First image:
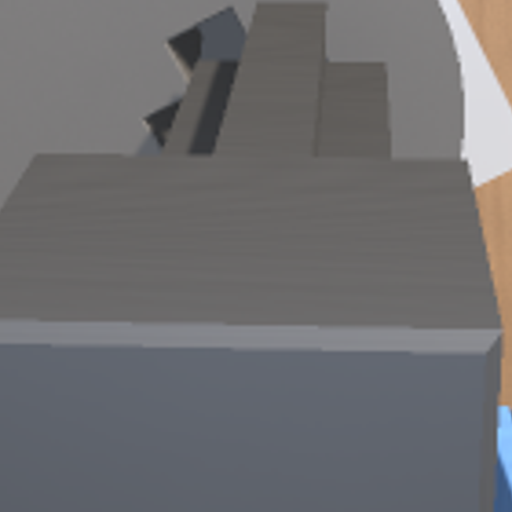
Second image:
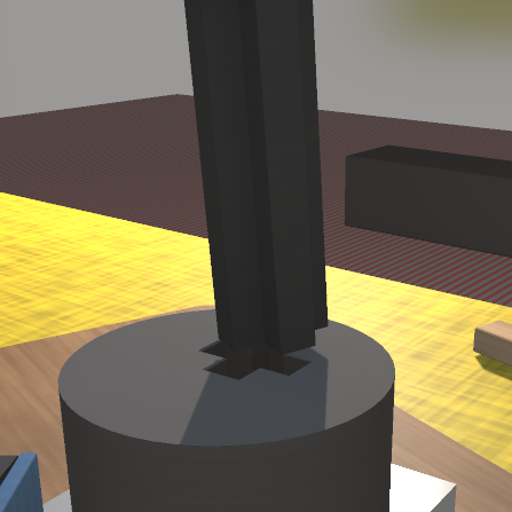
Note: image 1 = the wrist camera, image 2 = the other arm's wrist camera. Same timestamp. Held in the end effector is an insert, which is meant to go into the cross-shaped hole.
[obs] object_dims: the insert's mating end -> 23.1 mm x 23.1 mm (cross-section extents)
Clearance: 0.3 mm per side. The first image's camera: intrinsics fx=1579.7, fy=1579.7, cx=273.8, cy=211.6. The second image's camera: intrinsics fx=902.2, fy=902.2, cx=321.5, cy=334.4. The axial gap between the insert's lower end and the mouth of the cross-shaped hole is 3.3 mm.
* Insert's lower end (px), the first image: (291, 94)
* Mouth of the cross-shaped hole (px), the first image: (243, 107)
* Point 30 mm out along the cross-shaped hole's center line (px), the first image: (243, 182)
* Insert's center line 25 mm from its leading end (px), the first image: (282, 155)
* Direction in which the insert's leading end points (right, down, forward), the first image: [0.05, -0.34, 0.94]
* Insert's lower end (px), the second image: (273, 332)
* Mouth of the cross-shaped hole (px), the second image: (255, 355)
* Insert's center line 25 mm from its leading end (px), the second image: (265, 224)
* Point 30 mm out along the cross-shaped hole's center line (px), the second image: (252, 221)
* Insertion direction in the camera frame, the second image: [-0.01, 0.93, 0.37]
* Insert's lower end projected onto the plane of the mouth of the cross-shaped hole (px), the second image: (274, 346)
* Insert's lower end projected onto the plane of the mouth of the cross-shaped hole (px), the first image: (290, 87)
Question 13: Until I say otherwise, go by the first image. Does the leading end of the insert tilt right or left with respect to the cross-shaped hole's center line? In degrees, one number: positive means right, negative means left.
4
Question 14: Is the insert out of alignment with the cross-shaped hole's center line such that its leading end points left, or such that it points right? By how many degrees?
4° right
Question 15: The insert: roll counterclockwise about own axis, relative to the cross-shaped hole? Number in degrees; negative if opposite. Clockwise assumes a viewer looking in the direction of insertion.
-28
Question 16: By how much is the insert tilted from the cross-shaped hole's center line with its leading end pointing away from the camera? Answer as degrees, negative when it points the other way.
0
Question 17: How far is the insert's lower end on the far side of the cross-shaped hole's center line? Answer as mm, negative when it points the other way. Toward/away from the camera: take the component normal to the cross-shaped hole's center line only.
-2.4
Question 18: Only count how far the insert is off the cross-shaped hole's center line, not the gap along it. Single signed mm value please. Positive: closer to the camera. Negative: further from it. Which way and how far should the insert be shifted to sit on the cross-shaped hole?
-2.4
